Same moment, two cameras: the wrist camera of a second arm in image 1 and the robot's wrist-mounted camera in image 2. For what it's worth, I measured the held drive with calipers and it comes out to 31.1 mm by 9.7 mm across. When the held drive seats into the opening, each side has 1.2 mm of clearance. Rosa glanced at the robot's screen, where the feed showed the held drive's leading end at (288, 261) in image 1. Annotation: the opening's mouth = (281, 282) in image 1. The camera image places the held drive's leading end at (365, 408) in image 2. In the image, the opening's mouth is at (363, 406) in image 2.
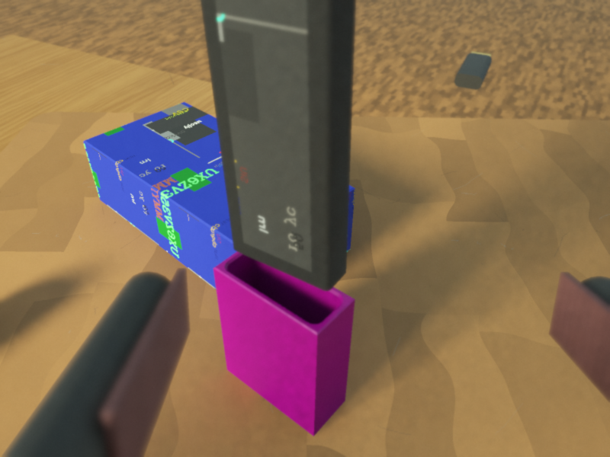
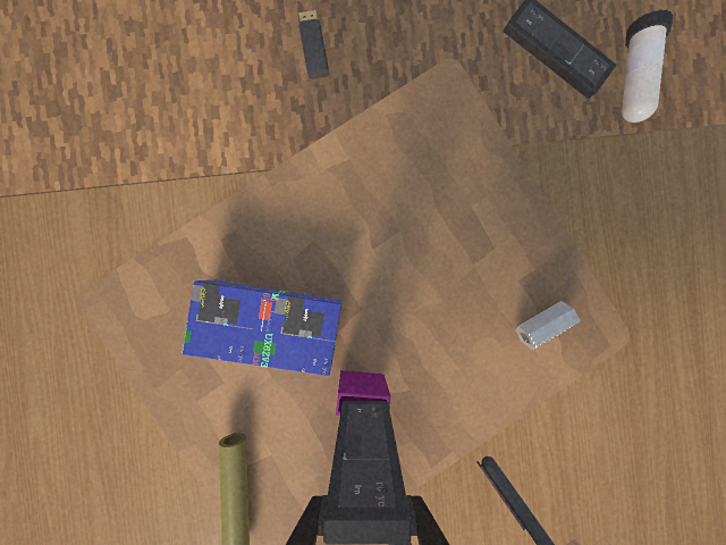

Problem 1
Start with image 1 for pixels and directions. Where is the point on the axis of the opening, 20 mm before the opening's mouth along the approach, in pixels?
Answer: (280, 224)
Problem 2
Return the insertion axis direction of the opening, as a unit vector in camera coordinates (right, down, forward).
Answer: [-0.01, 0.78, 0.63]
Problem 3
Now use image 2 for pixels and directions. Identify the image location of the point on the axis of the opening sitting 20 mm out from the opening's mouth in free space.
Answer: (364, 420)
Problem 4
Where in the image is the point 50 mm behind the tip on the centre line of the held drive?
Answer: (365, 453)
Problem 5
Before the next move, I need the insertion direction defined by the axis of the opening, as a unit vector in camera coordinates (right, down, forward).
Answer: [-0.04, 0.00, 1.00]
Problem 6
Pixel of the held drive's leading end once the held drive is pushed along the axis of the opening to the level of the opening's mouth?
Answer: (364, 403)
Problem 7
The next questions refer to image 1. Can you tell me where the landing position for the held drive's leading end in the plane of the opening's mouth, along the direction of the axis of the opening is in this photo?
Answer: (288, 279)
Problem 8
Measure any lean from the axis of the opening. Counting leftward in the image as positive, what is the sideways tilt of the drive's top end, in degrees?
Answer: 2°
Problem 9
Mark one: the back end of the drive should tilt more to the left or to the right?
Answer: right
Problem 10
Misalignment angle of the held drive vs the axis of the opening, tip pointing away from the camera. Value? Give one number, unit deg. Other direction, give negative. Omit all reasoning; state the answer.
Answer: -1
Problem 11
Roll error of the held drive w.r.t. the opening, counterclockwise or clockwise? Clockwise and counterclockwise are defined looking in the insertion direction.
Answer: Counterclockwise
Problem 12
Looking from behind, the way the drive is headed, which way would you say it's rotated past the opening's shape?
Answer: Counterclockwise.
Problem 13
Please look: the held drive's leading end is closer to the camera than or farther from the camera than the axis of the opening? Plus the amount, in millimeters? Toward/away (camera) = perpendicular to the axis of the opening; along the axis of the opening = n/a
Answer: Farther, 1 mm
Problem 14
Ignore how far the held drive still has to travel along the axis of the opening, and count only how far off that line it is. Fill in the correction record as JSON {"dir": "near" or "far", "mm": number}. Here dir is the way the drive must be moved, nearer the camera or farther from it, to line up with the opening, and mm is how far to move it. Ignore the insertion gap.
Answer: {"dir": "near", "mm": 1}
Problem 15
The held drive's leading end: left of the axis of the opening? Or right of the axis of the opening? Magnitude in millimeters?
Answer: Right, 2 mm
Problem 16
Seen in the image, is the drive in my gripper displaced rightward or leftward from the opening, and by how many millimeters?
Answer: Rightward, 2 mm
